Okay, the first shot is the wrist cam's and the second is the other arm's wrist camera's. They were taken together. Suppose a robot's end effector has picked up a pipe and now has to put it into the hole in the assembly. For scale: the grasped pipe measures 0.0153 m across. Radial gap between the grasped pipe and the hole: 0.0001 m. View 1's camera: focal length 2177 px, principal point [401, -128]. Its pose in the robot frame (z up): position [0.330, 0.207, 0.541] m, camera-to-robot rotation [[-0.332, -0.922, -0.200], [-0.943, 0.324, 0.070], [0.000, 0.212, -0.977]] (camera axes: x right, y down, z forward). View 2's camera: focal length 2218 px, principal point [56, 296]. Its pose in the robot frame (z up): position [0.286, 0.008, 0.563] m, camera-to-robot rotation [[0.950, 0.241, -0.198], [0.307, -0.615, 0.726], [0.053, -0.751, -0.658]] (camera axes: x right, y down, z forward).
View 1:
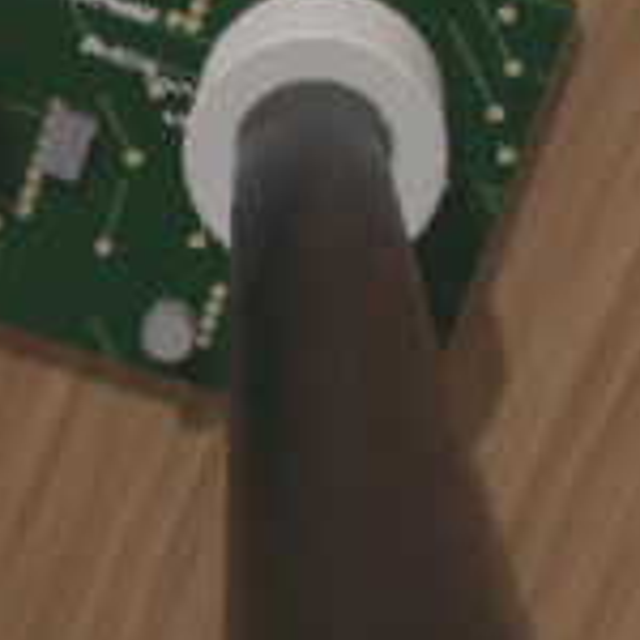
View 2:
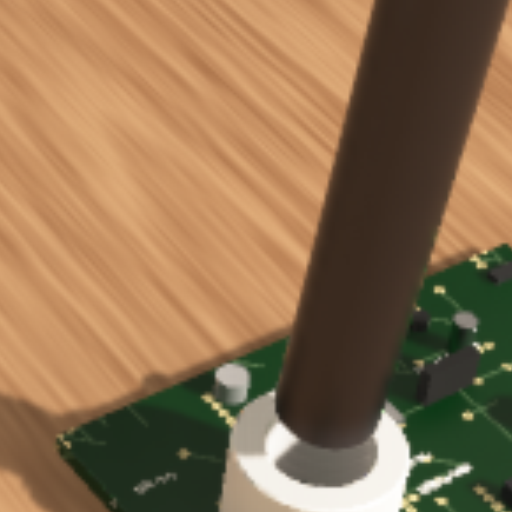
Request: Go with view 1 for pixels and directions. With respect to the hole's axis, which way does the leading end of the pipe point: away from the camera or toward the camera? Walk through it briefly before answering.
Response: Leading end at [312, 187]
50 mm back along its center line: [334, 367]
If it were straight, that would be at [285, 431]
The difference has a component of 66.2 px toward the camera
At about 12.79 px/mm, that's 66.2 / 12.79 = 5.2 mm
Its tail end leans asin(5.2 / 50) = 6° that way, so its leading end points away from the camera
Final answer: Away
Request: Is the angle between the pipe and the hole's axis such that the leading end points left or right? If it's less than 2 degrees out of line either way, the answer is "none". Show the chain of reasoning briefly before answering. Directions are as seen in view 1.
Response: Leading end at [312, 187]
50 mm back along its center line: [334, 367]
If it were straight, that would be at [285, 431]
The difference has a component of 41.4 px right
At about 13.82 px/mm, that's 41.4 / 13.82 = 3.0 mm
Its tail end leans asin(3.0 / 50) = 3° that way, so its leading end points left
Final answer: Left
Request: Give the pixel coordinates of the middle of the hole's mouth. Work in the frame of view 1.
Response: [315, 160]
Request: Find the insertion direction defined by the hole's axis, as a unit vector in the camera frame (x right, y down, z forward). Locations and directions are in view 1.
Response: [0.00, -0.21, 0.98]
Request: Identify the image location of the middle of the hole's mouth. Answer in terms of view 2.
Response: [320, 445]
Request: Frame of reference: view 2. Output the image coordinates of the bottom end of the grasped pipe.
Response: [327, 407]
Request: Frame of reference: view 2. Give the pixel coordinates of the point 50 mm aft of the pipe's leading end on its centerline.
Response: [397, 156]
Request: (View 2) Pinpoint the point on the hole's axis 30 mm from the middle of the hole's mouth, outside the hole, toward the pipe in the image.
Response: [349, 289]
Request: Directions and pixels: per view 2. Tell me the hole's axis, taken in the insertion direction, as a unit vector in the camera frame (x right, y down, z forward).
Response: [-0.05, 0.75, 0.66]
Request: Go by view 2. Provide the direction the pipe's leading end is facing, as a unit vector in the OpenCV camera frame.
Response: [-0.09, 0.67, 0.74]
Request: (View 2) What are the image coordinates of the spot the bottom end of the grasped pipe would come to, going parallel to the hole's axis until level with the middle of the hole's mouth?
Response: [320, 446]
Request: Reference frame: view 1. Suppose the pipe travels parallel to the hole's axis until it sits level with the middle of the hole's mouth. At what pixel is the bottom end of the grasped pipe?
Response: [315, 159]
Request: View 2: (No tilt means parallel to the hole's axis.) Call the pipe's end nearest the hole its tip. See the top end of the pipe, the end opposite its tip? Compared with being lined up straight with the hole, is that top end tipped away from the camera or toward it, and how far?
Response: Toward the camera, 6 degrees.
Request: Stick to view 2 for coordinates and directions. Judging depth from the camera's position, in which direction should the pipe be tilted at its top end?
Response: Away from the camera's position
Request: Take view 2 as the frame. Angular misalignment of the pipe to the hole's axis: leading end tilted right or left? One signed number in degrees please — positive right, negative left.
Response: -3
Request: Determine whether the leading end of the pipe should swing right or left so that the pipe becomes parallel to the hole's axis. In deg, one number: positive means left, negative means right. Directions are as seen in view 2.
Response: -3
